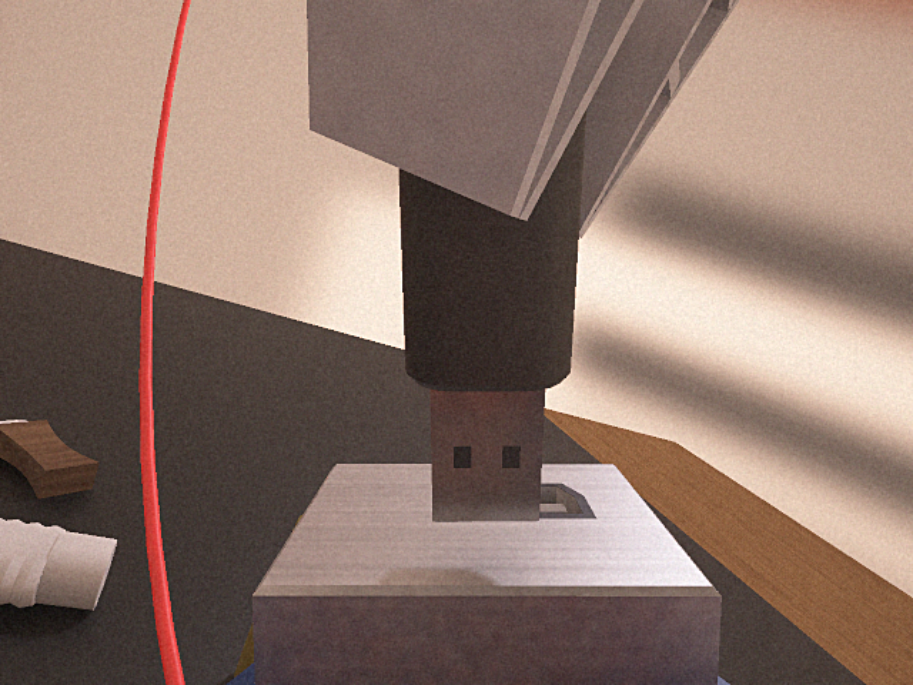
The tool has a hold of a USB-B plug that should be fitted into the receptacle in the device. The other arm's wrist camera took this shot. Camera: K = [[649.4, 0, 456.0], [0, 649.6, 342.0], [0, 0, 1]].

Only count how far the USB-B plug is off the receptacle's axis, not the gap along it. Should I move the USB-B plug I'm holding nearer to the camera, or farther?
I should move it farther.
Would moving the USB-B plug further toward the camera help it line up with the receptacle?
No
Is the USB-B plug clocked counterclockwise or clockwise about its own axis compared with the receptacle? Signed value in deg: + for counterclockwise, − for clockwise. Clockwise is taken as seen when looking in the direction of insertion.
0
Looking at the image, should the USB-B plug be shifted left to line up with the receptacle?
No
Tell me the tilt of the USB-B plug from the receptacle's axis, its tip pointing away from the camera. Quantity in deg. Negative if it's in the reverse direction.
+14
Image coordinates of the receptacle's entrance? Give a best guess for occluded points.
[532, 499]
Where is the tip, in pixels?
[483, 496]
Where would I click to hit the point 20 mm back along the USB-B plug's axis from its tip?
[486, 250]
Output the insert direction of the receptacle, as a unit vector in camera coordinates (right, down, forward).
[0.00, 0.99, 0.11]
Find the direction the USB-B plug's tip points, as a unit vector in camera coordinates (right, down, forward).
[0.00, 0.94, 0.34]
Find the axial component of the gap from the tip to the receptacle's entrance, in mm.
3.9 mm
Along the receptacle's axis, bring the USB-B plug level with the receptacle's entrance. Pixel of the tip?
[483, 542]
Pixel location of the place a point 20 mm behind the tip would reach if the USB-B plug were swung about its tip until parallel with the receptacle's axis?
[485, 245]
